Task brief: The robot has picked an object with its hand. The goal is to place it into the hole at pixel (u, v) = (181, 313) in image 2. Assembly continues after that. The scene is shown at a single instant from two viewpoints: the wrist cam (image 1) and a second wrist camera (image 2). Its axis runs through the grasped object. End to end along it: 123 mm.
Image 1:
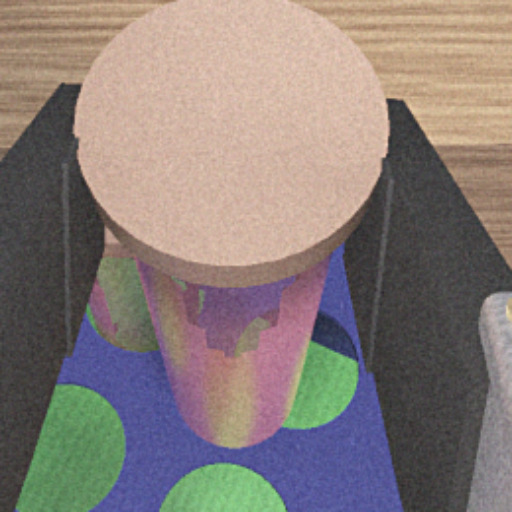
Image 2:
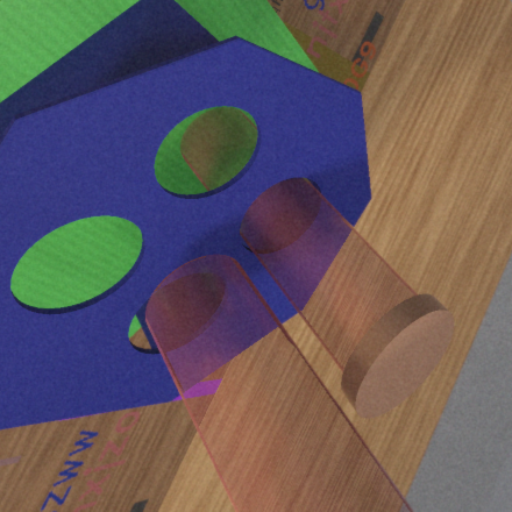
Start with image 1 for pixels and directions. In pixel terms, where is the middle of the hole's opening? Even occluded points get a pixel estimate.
(296, 363)
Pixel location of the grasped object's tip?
(234, 383)
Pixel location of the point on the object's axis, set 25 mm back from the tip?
(233, 354)
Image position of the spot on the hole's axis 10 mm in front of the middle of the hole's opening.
(300, 350)
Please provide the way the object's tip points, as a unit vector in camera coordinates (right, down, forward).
[0.02, 0.51, 0.86]
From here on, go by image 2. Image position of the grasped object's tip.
(195, 293)
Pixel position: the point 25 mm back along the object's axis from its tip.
(230, 353)
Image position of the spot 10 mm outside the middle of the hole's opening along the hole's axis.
(193, 335)
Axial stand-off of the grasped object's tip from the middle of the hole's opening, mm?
10 mm
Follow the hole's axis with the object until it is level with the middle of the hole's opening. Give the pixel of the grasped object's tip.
(182, 272)
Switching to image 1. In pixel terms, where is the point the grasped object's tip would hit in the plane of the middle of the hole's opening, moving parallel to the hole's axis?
(233, 395)
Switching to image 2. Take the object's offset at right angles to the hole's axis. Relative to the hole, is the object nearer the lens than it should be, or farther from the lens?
Nearer
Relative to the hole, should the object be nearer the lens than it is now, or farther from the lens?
Farther
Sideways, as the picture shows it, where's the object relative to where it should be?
Too far right
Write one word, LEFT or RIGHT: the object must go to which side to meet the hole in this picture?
LEFT
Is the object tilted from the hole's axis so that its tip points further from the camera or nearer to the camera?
Further
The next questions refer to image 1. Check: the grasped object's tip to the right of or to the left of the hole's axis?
Left
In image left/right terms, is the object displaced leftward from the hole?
Yes
